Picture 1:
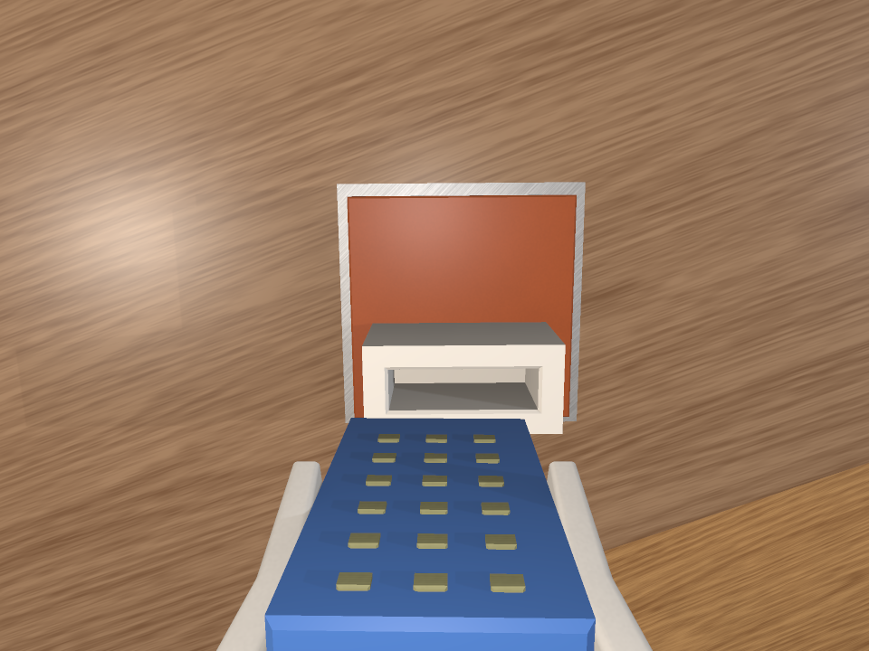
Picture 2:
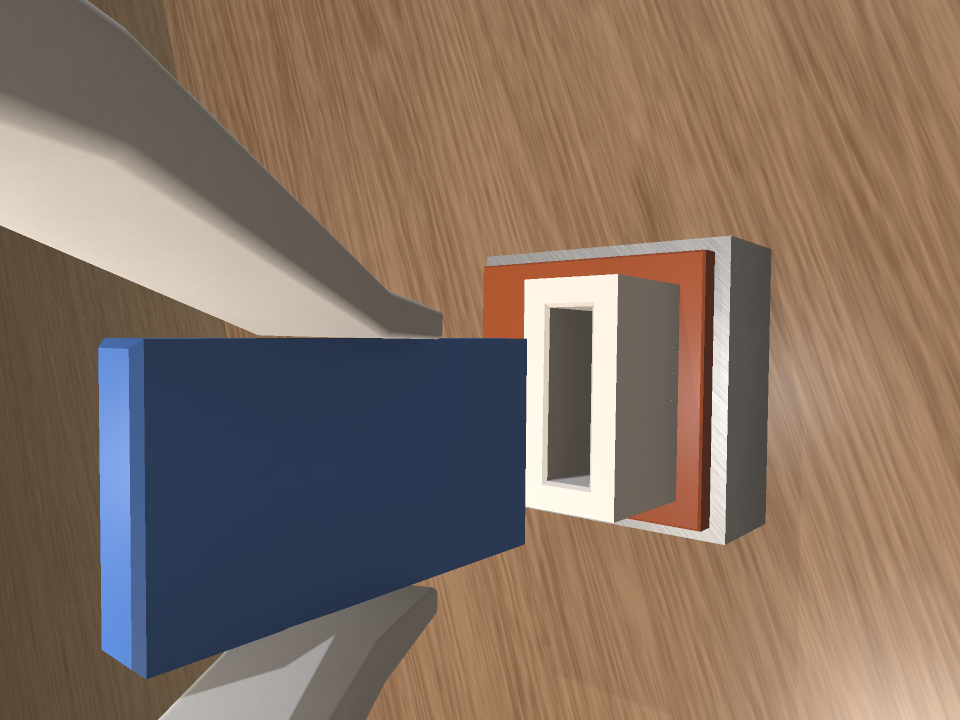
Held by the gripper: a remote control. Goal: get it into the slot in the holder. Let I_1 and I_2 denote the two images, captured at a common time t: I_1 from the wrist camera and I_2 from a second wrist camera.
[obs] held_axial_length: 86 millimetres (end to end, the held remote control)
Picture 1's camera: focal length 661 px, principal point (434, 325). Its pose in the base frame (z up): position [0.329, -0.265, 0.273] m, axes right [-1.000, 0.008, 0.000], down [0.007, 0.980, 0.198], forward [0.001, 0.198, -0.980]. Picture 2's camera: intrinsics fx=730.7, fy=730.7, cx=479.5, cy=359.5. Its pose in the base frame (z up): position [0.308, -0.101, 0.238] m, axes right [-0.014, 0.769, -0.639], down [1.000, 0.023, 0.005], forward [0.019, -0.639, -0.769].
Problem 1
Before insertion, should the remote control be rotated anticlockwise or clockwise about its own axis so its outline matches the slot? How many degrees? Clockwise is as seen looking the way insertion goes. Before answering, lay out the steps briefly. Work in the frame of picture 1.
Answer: Across its tip, its midline runs from (357, 437) to (518, 438)
Matched to the slot, that would run from (357, 438) to (518, 438)
So it's rolled about 0°
=> 0°
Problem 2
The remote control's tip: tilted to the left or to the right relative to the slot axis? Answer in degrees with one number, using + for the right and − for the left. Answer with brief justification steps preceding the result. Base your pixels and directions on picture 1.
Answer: Tip at (437, 438)
50 mm back along its center line: (434, 531)
If it were straight, that would be at (438, 534)
The difference has a component of 4.4 px to the left
At about 5.25 px/mm, that's 4.4 / 5.25 = 0.8 mm
Its back end leans asin(0.8 / 50) = 1° that way, so its tip points to the right
=> 1
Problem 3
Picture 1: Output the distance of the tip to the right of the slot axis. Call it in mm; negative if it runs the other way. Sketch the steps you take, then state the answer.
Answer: Tip at (437, 438), slot at (463, 390)
Gap along the axis ≈ 30.1 mm
Pushed straight in, it lands at (437, 402)
Its miss has a component of 27.3 px to the left
Scale that way ≈ 3.24 px/mm
Offset = 27.3 / 3.24 = 8.4 mm
=> -8.4
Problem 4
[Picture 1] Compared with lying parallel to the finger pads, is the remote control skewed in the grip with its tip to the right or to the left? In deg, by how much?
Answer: right, 1°
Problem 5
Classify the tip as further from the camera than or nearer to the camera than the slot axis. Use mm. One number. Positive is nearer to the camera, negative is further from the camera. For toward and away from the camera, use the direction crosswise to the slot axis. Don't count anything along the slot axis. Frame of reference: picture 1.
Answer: -3.3
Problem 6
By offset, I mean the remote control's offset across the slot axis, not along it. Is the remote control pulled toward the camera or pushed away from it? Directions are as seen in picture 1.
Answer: pushed
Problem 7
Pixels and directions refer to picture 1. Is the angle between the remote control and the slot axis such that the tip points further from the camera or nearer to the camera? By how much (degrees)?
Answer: further, 1°
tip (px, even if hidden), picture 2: (508, 438)
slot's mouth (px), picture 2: (567, 395)
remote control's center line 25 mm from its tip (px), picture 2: (430, 451)
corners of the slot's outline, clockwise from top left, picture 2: (547, 307), (590, 306), (587, 487), (545, 481)
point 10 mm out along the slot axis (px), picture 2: (545, 397)
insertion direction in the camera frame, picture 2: [0.64, -0.01, 0.77]
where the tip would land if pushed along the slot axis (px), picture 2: (579, 428)
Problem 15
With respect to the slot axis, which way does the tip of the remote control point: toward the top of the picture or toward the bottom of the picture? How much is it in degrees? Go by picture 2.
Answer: up, 1°
